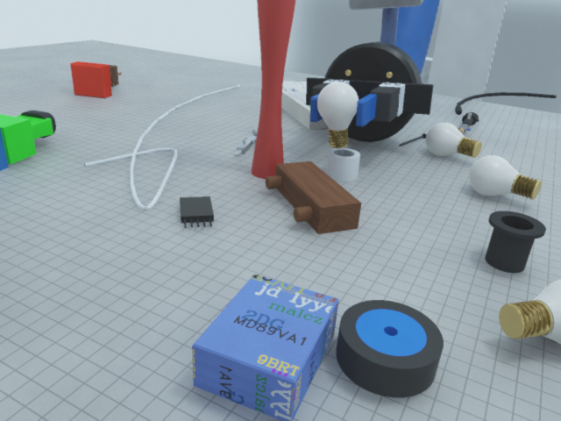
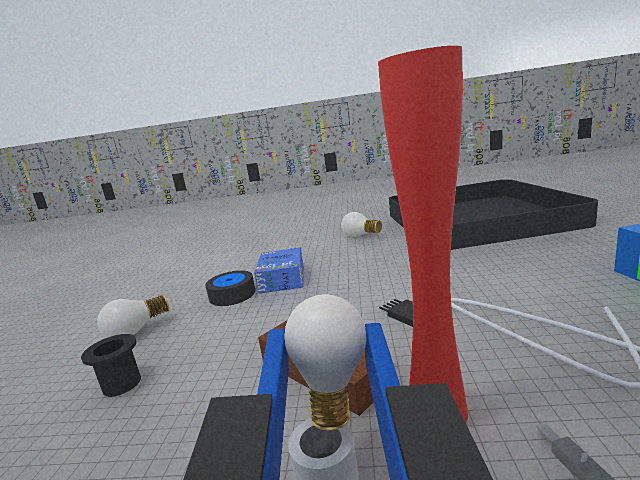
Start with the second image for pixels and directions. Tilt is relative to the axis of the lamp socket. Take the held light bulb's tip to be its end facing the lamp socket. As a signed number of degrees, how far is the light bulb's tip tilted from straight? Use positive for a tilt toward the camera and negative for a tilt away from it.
+9°
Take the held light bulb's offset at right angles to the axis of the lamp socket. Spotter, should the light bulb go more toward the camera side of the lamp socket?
Yes
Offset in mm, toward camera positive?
-1.9 mm
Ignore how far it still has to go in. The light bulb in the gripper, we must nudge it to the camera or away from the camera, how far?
To the camera, 1.9 mm.
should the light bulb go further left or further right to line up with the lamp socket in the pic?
further left
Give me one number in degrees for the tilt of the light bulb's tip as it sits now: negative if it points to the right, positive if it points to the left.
+5°
